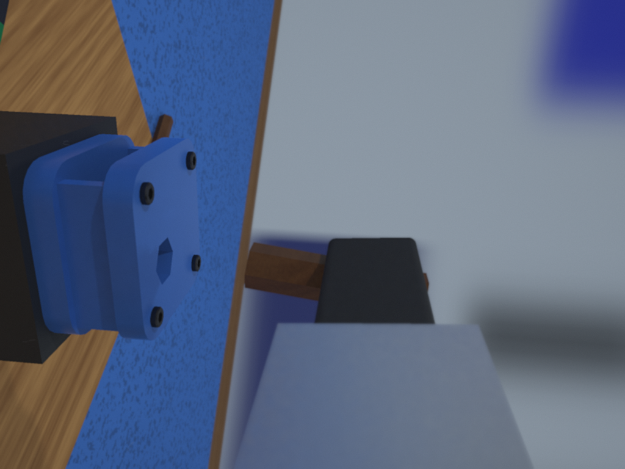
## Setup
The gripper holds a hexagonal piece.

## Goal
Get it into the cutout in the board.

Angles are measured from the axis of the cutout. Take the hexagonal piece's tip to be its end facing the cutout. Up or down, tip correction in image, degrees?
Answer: Down 6°
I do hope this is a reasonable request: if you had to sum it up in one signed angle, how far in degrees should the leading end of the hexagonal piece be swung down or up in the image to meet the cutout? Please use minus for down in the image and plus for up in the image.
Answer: -6°
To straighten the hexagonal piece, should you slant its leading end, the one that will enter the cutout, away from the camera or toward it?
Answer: away
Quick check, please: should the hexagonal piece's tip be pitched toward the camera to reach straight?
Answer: No
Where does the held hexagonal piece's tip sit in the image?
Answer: (249, 264)
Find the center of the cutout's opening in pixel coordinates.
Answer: (164, 260)
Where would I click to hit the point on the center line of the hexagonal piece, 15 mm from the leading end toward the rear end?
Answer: (318, 277)
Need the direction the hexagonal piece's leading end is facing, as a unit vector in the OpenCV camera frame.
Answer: [-0.98, -0.18, 0.02]
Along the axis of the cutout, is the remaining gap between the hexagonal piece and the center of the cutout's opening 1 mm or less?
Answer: No
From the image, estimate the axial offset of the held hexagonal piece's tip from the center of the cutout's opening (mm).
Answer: 18.8 mm
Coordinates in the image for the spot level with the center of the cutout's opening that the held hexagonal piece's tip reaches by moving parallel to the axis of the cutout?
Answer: (163, 258)
